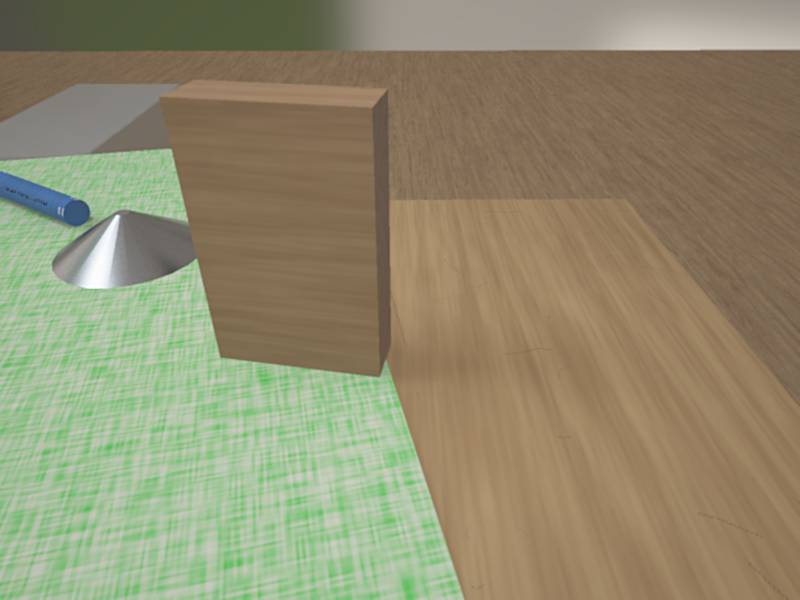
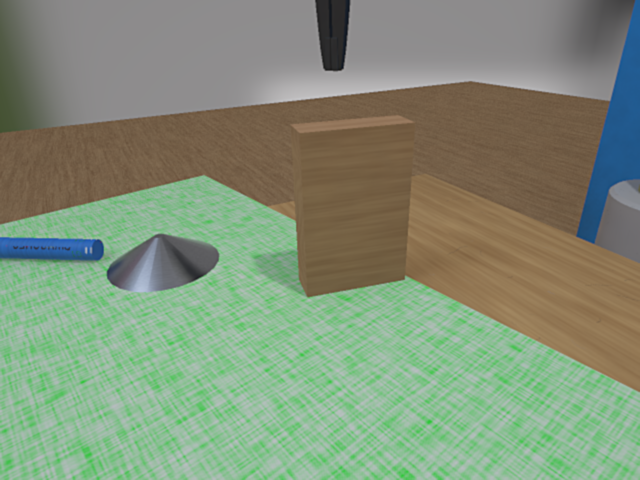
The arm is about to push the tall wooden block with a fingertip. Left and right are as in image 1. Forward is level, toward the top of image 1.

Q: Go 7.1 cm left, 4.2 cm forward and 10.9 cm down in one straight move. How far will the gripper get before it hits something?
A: All the way
